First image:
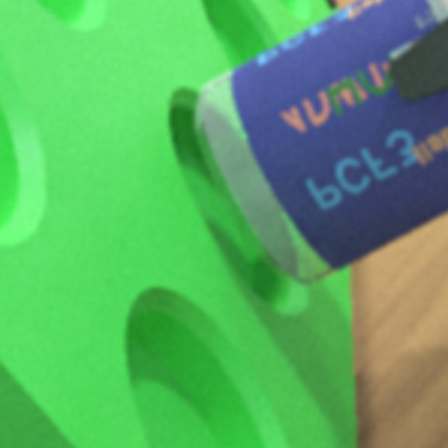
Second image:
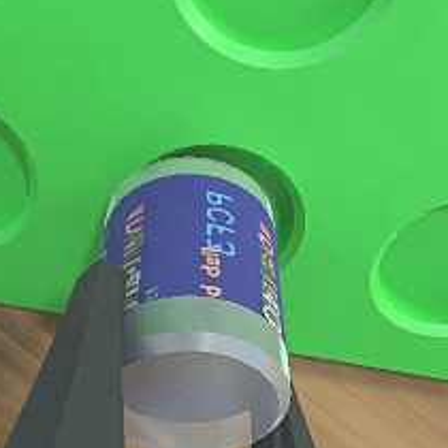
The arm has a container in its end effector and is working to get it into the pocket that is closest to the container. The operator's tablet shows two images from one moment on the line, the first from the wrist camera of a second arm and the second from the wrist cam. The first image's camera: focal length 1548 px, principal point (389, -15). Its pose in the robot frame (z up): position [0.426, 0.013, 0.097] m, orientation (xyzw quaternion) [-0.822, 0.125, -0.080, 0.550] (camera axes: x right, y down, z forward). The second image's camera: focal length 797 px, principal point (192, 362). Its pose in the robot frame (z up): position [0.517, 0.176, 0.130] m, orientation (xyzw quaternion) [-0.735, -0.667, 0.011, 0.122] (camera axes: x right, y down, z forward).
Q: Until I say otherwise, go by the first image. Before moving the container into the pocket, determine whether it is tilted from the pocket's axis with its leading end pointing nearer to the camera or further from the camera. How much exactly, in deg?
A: 3 deg nearer
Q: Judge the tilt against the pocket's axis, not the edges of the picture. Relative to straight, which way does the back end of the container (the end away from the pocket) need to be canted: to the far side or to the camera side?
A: Camera side
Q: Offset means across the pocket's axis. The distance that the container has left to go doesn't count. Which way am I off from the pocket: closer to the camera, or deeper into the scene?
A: Closer to the camera.
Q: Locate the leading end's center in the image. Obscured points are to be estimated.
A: (247, 190)
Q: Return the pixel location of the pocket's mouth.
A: (240, 199)
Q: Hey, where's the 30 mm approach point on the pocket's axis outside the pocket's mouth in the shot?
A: (417, 102)
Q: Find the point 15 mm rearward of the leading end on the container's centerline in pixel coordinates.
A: (338, 141)
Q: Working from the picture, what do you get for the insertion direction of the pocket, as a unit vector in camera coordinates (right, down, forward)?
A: [-0.86, 0.49, 0.16]
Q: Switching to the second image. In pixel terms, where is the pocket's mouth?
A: (211, 226)
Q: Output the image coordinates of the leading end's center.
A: (189, 220)
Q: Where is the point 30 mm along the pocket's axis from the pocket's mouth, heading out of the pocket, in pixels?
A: (206, 332)
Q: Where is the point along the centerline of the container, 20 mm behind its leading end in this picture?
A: (189, 293)
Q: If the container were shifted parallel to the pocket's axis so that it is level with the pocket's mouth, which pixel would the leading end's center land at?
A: (190, 210)
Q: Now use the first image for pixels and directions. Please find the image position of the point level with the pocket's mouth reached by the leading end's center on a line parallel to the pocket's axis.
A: (228, 201)
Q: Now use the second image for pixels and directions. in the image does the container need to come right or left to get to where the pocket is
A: right
